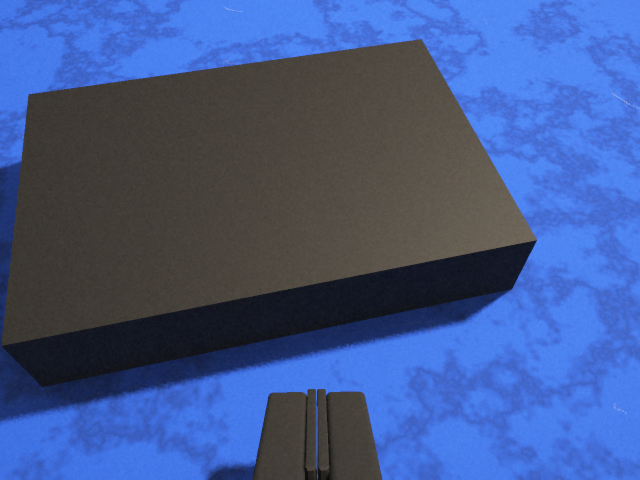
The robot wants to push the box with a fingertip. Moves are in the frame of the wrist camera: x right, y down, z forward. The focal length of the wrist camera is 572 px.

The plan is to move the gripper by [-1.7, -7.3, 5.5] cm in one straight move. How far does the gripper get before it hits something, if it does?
About 2.4 cm

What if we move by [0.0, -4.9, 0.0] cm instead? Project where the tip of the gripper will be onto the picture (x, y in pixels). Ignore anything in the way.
[316, 194]
